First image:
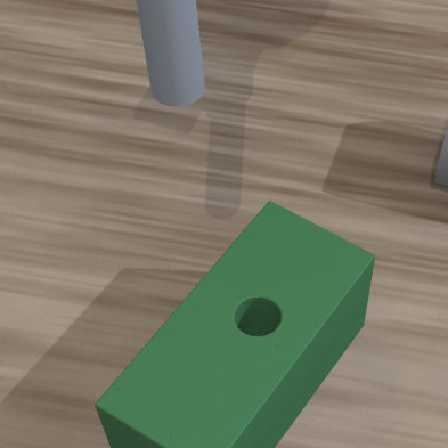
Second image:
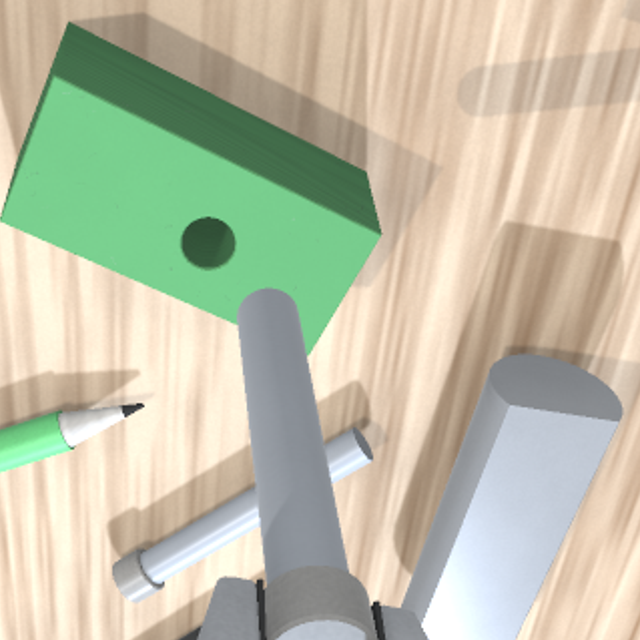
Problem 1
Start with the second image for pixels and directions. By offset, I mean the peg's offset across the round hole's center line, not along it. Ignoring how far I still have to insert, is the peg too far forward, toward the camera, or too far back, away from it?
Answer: It's too far forward.
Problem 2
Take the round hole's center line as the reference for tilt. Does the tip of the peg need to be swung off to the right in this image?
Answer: Yes.
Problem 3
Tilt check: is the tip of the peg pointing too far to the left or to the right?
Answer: left
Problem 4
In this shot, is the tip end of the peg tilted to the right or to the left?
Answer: It's tilted to the left.
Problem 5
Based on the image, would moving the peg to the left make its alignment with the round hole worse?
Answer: No
